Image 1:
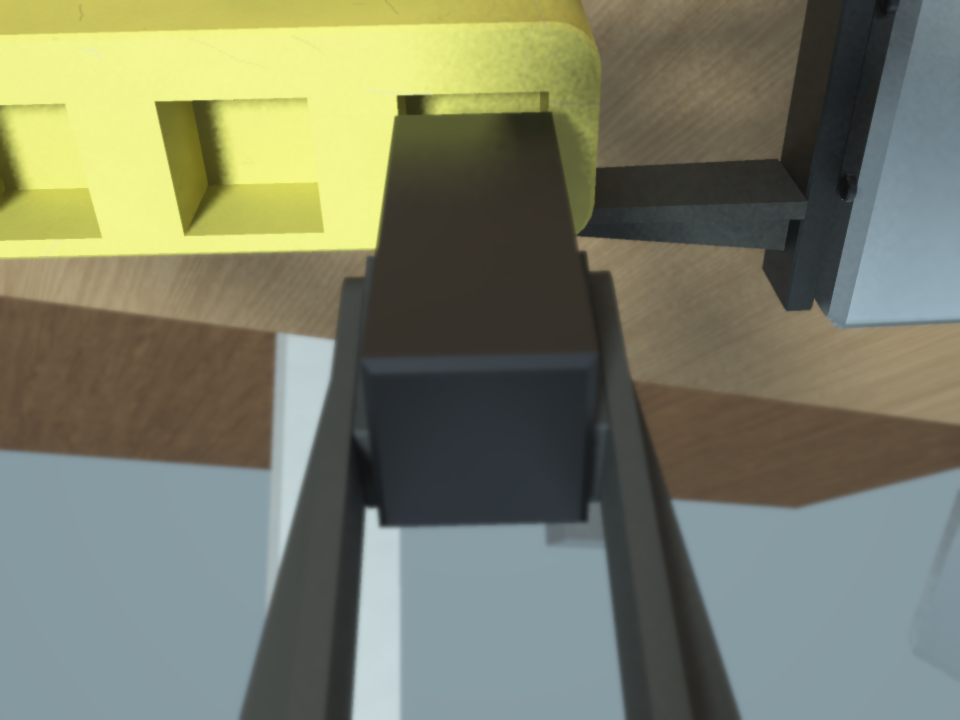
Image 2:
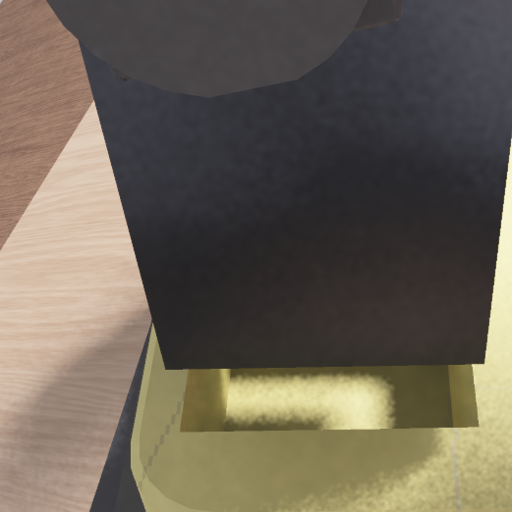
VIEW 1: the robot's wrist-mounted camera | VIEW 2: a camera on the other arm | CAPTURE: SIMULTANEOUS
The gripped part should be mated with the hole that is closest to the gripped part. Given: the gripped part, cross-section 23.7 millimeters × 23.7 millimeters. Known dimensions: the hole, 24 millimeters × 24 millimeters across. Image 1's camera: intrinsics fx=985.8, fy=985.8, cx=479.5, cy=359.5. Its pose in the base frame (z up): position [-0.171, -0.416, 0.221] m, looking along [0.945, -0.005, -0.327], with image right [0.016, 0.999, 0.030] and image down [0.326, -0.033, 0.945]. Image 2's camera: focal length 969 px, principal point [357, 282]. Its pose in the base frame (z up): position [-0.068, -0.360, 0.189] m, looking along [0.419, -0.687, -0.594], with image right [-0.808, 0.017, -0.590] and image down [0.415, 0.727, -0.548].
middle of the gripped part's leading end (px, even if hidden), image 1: [474, 182]
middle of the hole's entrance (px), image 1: [474, 164]
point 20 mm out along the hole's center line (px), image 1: [475, 221]
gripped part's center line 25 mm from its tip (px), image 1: [476, 262]
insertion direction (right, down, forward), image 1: [-0.02, -0.59, 0.81]
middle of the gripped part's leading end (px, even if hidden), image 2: [327, 263]
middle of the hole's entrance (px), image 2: [330, 317]
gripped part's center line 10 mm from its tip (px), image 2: [322, 171]
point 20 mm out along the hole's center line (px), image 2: [320, 137]
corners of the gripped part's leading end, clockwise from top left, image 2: [211, 181], [447, 176], [467, 362], [183, 367]
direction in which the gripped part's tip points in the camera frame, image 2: [0.02, 0.69, 0.73]
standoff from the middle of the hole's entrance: 6.8 mm
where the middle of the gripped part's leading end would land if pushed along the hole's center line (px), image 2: [330, 317]
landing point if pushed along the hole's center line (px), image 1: [474, 164]

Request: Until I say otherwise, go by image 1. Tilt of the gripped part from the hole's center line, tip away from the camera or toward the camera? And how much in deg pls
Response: 0.0 degrees

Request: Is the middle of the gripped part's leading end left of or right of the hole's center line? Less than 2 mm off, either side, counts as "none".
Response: none

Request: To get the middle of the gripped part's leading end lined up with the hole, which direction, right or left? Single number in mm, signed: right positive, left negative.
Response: 0.0

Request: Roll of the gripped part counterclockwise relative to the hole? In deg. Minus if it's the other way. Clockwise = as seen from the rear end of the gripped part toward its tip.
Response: 0.0

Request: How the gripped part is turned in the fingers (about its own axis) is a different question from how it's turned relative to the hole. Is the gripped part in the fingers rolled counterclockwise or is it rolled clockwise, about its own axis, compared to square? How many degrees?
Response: 0.0 degrees

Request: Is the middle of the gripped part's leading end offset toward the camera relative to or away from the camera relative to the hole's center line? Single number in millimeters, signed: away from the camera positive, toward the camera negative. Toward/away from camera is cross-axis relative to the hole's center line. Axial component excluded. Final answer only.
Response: 0.0

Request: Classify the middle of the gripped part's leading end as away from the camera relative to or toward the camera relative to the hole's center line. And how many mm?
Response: 0.0 mm
